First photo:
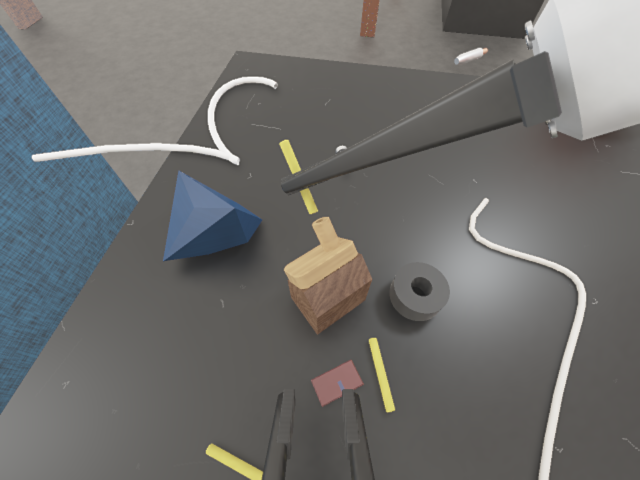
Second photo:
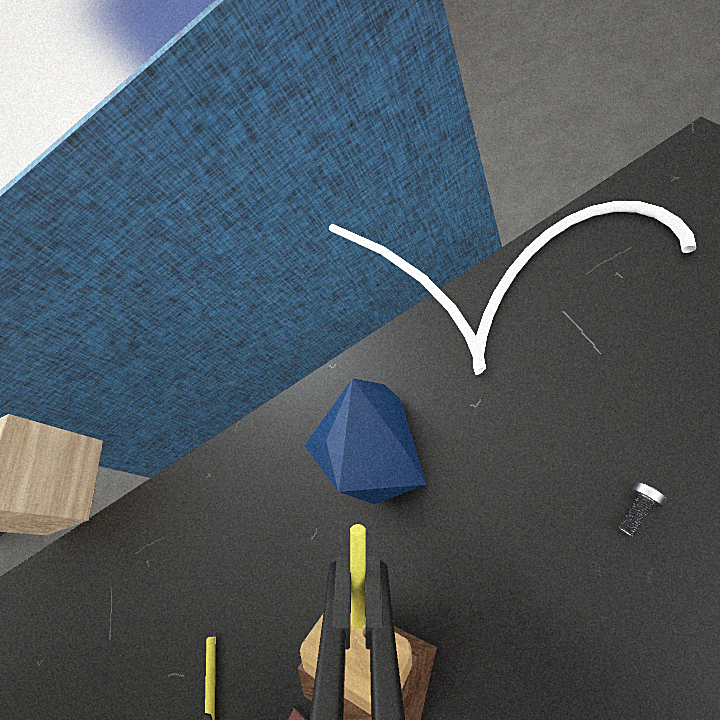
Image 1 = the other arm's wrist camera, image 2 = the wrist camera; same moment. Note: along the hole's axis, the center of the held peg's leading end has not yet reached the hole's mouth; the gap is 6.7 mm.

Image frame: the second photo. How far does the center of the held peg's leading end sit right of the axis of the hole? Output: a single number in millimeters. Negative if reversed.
-4
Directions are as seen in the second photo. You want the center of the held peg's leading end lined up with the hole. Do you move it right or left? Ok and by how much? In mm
Right, 4 mm
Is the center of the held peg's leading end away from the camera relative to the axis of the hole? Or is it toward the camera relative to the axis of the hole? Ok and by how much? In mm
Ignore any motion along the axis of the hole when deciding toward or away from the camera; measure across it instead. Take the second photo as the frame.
Toward, 1 mm
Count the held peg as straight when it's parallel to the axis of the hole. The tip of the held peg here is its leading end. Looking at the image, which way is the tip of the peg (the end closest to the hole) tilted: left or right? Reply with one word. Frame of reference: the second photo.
left
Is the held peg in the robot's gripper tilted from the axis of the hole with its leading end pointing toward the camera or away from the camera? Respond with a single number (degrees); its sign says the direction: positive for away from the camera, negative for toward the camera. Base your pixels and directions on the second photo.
-2
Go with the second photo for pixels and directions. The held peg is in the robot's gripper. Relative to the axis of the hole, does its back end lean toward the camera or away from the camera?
Away
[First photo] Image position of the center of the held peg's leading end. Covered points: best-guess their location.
(313, 212)
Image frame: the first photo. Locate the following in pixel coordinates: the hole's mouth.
(320, 220)
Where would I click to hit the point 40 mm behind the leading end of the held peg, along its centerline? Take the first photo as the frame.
(284, 142)
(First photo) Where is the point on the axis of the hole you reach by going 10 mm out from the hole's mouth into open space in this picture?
(313, 205)
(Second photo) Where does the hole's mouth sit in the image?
(369, 632)
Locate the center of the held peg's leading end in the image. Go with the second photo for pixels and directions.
(358, 622)
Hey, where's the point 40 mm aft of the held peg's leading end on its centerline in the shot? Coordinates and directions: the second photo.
(357, 531)
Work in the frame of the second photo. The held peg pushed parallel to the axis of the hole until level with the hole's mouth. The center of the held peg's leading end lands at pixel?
(360, 636)
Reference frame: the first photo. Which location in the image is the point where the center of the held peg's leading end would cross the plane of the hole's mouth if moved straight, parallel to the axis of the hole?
(318, 223)
